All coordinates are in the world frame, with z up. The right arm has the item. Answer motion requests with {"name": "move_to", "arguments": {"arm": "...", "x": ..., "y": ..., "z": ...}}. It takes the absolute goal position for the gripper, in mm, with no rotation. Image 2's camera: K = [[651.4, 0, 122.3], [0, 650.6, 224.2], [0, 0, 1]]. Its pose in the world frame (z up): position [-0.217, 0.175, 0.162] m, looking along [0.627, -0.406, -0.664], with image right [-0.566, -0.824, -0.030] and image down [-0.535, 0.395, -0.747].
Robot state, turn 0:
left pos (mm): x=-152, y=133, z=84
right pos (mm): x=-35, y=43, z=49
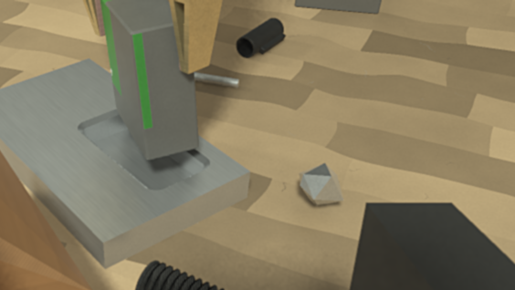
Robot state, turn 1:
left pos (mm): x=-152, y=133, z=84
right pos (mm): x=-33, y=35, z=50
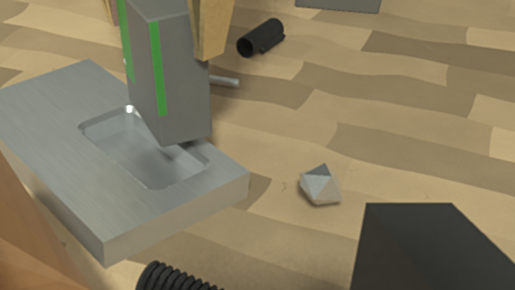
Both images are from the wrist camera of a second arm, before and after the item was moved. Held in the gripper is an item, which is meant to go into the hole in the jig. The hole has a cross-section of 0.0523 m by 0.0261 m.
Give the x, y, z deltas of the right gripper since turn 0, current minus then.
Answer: x=2, y=-8, z=1

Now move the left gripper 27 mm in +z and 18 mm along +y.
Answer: {"name": "move_to", "arguments": {"arm": "left", "x": -152, "y": 151, "z": 111}}
